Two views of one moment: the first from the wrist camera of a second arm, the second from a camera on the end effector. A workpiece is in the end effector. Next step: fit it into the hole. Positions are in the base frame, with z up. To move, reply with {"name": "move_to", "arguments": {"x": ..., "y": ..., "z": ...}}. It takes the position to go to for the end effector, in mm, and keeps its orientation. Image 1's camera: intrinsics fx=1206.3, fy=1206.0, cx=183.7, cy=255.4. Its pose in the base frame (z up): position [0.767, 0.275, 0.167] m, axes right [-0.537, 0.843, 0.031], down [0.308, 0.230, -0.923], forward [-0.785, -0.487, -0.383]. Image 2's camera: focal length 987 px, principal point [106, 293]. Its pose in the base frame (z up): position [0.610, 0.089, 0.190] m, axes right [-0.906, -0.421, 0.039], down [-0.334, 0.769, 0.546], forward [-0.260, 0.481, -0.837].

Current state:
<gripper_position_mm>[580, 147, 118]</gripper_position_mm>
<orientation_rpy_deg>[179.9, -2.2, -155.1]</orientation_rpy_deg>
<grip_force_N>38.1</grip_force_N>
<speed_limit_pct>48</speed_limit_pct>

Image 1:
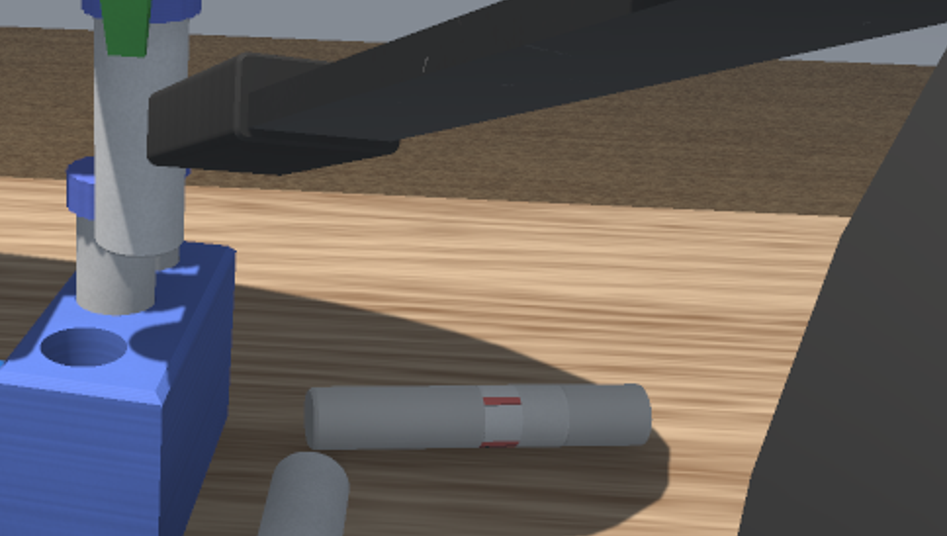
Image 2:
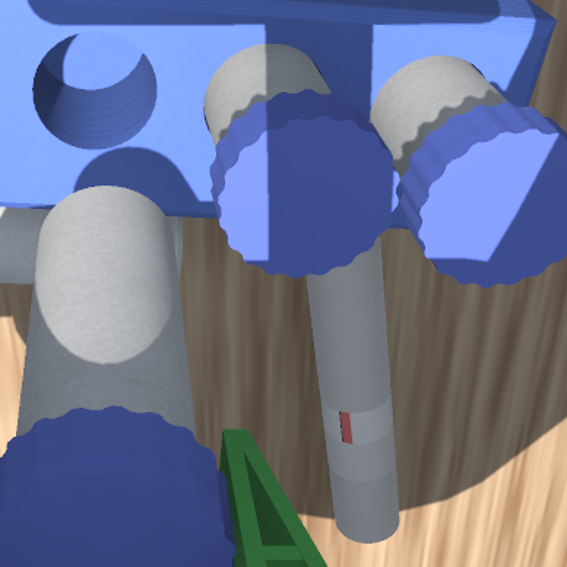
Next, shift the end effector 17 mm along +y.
{"name": "move_to", "arguments": {"x": 580, "y": 164, "z": 118}}

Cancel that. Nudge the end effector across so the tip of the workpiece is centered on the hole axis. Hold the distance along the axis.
{"name": "move_to", "arguments": {"x": 585, "y": 137, "z": 118}}
